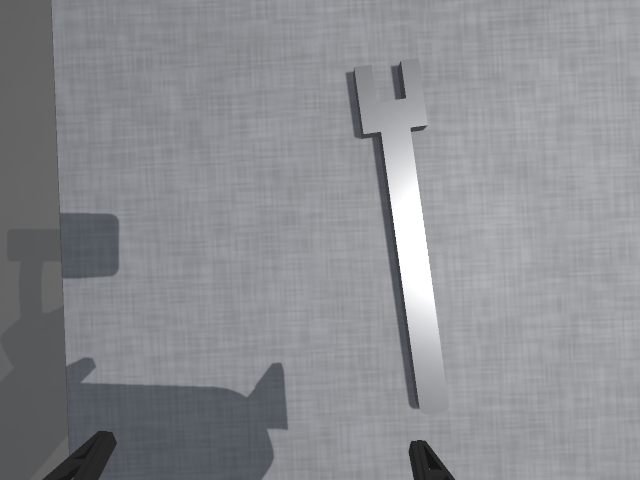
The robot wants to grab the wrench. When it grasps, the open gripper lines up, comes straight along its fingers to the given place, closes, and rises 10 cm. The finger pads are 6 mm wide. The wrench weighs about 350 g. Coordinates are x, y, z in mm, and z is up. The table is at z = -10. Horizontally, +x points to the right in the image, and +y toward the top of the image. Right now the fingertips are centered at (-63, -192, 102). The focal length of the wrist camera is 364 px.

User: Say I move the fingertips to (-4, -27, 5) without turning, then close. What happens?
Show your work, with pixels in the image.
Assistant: Open fingertips: (310, 67) and (471, 71)
Their height above the table: 15 mm
Way in: clear.
Between the pads: nothing. They close 4 mm short of it.
Answer: The fingers miss it, and close on air.

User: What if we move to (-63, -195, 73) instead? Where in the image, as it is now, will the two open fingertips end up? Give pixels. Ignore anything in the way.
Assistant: (157, 406) and (391, 412)

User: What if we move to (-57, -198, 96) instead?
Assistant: (143, 444) and (422, 453)

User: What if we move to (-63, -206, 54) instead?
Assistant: (176, 410) and (383, 415)

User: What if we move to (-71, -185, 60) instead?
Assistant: (153, 368) and (368, 374)

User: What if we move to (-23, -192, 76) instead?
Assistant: (255, 401) and (496, 407)

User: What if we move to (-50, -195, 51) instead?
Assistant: (207, 384) and (411, 390)

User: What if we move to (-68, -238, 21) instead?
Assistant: (191, 441) and (364, 446)
